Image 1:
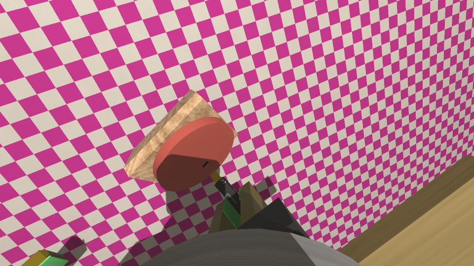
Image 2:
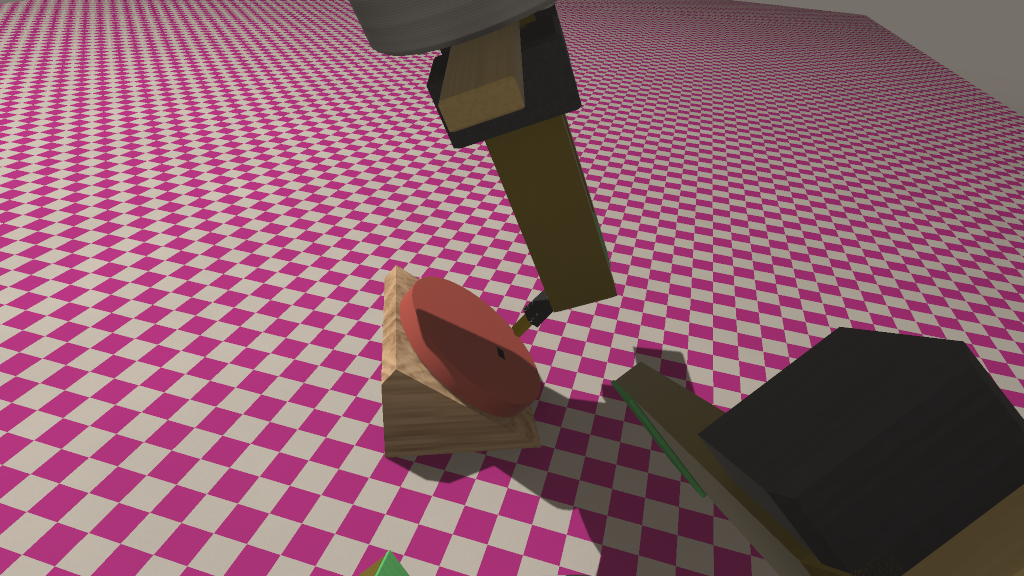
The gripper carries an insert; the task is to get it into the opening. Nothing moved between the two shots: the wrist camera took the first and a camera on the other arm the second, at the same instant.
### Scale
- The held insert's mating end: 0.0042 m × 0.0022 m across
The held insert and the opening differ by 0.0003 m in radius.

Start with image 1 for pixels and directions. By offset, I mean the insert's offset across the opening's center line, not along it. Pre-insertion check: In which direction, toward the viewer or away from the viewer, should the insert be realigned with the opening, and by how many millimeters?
Away from the viewer, 2 mm
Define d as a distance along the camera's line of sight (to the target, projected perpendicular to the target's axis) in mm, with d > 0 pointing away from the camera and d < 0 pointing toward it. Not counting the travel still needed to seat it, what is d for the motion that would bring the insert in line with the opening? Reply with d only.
2
